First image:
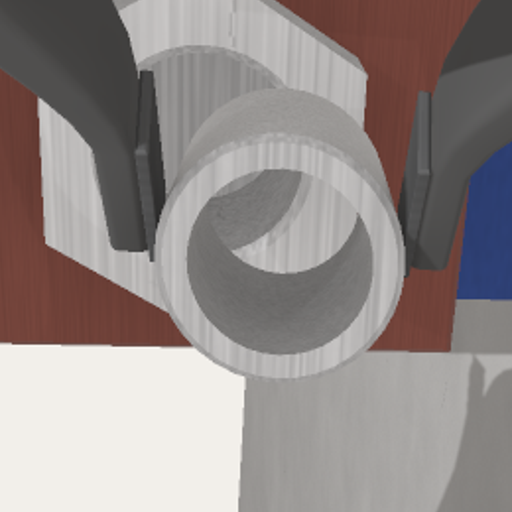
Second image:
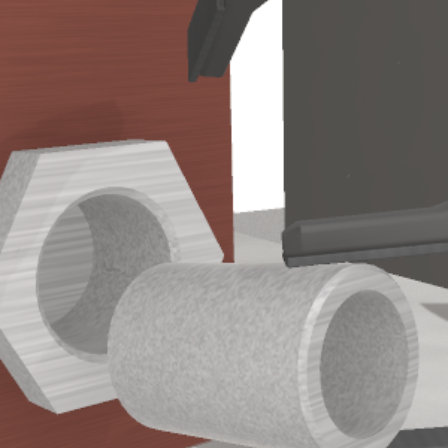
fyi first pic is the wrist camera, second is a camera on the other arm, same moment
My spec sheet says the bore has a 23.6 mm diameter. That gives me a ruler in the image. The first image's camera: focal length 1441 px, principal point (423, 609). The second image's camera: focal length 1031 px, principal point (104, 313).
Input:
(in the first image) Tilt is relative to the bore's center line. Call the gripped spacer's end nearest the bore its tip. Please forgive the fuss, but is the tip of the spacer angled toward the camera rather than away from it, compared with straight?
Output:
No
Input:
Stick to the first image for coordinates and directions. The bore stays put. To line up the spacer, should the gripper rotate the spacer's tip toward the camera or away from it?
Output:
Rotate the tip 8° toward the camera.
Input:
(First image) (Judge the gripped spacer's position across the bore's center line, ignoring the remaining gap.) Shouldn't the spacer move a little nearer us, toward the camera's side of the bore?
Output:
Yes
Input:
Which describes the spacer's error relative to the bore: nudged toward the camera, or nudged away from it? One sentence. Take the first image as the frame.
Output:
It's nudged away from the camera.
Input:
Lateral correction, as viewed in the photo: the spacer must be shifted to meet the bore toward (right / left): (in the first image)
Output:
Left
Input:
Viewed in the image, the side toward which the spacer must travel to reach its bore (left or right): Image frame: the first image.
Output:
Left
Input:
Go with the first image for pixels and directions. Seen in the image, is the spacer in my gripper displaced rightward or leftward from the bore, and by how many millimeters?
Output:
Rightward, 7.9 mm
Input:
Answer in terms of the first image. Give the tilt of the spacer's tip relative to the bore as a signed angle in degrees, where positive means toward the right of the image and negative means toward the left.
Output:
+4°
